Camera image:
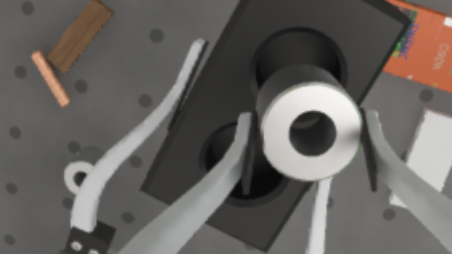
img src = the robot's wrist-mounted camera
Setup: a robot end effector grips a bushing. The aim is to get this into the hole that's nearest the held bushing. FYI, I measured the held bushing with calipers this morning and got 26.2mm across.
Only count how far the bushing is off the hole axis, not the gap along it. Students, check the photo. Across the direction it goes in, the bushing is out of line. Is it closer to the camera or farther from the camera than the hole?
Farther
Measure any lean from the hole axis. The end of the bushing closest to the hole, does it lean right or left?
It leans left.
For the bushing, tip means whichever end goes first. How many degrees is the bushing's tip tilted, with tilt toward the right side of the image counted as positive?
-5°
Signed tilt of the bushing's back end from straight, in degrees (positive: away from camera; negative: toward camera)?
-4°
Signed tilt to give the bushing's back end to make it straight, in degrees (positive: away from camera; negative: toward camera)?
+4°
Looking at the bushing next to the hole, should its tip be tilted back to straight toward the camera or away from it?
Its tip should be tilted back toward the camera.
